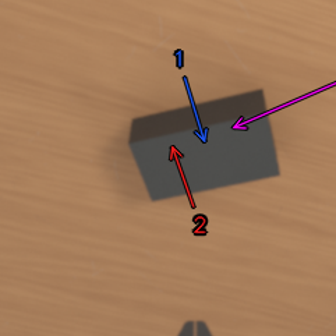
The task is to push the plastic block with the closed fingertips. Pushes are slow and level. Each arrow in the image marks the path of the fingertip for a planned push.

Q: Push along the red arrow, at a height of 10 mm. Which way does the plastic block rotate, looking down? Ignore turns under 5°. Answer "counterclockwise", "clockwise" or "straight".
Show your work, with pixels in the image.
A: The push goes from [193, 206] to [172, 147].
In the image, it goes mostly up.
The center of mass is at [205, 146].
The push's line passes left of the center of mass.
Pushing up, left of the center of mass, turns it clockwise.
Answer: clockwise
